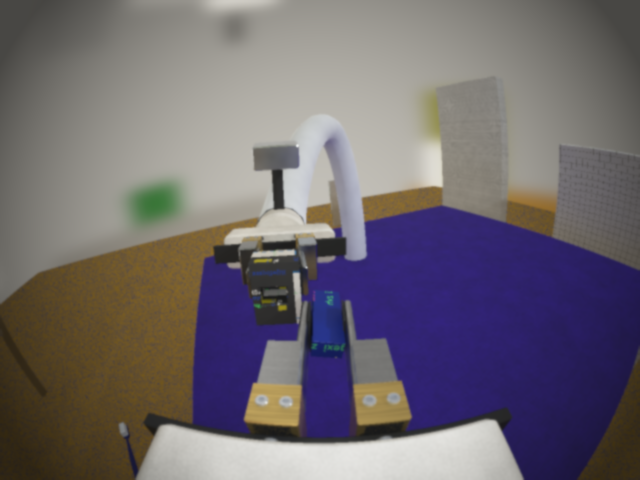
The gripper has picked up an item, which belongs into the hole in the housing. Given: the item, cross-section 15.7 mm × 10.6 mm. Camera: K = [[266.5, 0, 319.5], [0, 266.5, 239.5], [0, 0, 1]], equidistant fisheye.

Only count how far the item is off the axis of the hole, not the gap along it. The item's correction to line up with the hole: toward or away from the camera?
Toward

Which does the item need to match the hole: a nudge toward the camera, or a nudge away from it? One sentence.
It needs a nudge toward the camera.

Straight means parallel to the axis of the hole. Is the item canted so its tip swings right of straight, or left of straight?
Right

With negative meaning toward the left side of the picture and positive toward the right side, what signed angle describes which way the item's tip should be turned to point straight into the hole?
-5°

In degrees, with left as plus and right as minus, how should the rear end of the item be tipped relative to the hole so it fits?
-5°

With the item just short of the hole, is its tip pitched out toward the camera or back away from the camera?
Out toward the camera

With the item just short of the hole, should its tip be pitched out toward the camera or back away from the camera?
Back away from the camera

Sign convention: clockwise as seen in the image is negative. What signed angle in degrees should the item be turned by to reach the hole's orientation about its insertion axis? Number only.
8

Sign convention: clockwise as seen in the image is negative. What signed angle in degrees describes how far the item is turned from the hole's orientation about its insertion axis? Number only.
-8

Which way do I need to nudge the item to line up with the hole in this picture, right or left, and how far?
Left, 32 mm

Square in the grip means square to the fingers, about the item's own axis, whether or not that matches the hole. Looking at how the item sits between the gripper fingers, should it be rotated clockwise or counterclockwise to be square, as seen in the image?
Counterclockwise

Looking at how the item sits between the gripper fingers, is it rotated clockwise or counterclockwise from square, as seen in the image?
Clockwise
